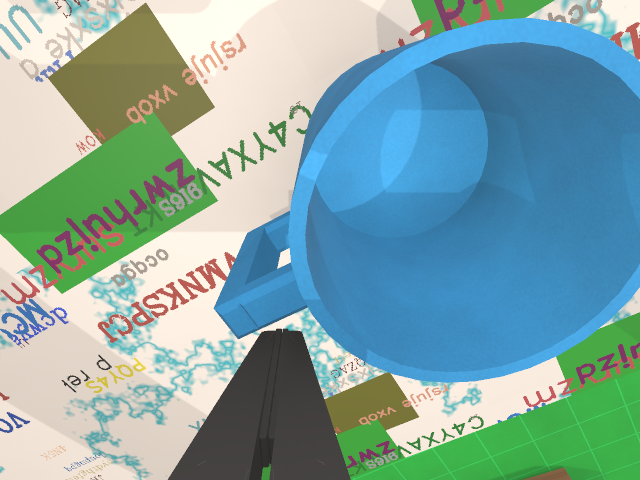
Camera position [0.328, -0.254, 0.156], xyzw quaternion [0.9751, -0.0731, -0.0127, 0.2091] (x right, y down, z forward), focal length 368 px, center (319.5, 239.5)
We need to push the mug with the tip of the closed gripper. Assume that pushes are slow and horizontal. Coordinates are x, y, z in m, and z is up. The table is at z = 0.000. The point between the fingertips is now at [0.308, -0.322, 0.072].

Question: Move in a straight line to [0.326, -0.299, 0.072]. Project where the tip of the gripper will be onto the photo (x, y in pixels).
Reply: [335, 264]

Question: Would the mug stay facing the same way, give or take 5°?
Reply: No.

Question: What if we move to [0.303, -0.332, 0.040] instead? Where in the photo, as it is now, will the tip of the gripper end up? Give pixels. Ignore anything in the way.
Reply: [282, 308]

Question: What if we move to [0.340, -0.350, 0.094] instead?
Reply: [421, 468]

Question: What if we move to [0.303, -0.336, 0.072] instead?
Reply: [278, 380]

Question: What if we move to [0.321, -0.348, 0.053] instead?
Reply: [338, 359]

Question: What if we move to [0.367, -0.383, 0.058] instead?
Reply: [471, 425]

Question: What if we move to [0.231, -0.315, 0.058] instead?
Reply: [51, 327]

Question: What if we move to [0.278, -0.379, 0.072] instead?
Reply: [232, 479]

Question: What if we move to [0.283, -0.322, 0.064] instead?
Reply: [207, 334]
